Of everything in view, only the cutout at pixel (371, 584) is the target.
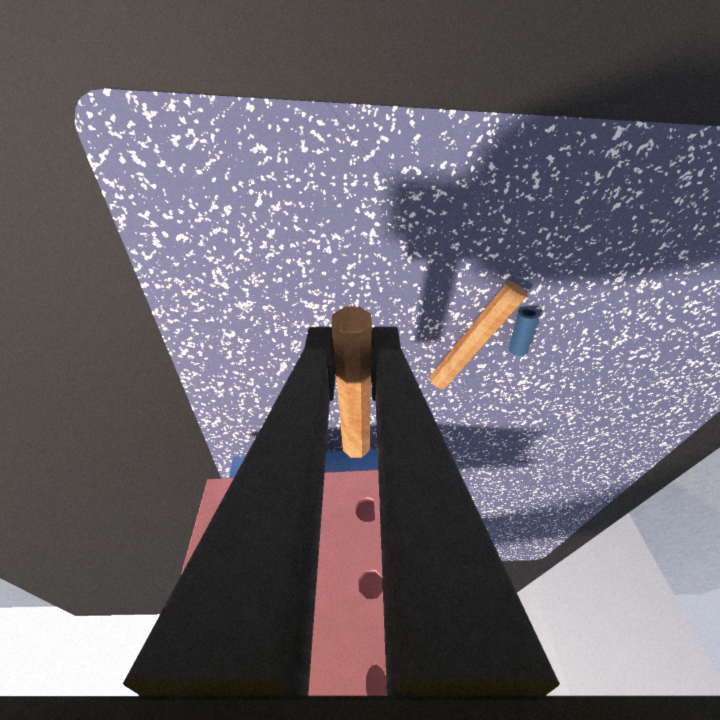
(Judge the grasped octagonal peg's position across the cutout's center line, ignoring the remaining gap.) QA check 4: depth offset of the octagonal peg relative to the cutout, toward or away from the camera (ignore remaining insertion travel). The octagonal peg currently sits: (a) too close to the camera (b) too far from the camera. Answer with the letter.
b
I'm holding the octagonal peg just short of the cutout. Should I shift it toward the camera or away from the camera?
I should shift it toward the camera.
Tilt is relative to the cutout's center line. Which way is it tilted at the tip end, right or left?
left
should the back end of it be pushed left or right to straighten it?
left
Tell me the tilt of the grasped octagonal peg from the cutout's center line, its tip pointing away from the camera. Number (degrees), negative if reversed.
3.2
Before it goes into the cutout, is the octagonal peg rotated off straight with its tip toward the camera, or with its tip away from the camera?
It's rotated with its tip away from the camera.
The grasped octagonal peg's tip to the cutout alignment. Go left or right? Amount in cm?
0.12 cm right
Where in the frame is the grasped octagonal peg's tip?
(356, 445)
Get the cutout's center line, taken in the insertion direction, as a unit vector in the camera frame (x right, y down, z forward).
[0.04, 0.71, 0.70]
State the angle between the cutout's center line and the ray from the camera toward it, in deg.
14.2
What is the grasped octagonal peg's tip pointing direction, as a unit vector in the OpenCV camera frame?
[0.01, 0.67, 0.74]
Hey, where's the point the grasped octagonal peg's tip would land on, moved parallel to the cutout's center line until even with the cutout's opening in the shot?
(363, 518)
